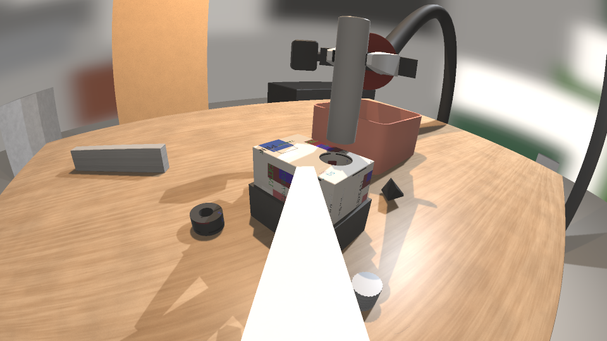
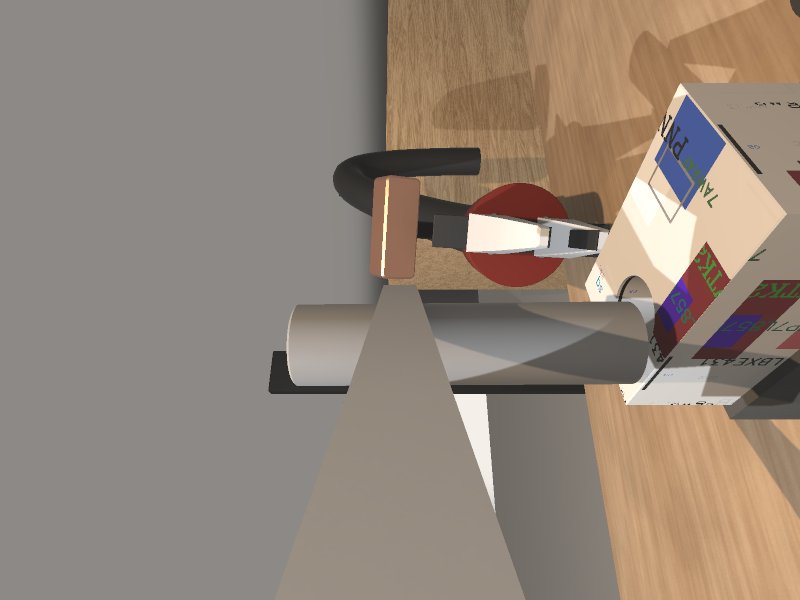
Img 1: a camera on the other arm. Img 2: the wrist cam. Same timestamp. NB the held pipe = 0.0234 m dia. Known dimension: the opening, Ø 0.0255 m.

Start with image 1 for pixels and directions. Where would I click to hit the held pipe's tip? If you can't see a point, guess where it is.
x=340, y=139
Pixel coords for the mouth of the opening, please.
x=336, y=158
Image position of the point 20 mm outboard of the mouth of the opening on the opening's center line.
x=339, y=133
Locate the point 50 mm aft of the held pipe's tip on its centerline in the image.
x=348, y=77
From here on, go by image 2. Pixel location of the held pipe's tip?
x=627, y=342
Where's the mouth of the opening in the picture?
x=632, y=315
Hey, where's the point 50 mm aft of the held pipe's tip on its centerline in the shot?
x=451, y=343
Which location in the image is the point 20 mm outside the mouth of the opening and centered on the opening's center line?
x=570, y=315
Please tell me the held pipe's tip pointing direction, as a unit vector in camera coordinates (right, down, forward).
[1.00, -0.01, -0.02]
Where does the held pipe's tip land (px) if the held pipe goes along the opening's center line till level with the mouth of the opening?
x=661, y=342
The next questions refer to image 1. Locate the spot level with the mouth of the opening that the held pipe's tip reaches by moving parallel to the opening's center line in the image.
x=339, y=150
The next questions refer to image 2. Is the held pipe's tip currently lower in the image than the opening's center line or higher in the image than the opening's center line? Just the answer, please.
Lower
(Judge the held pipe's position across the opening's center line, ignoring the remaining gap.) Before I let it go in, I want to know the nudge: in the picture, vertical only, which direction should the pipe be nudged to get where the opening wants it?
Up
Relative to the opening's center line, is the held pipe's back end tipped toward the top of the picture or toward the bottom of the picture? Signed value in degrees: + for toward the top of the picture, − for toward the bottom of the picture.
0
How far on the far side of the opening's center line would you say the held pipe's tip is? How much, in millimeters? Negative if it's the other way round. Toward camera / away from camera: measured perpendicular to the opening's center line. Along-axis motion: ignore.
-15.8
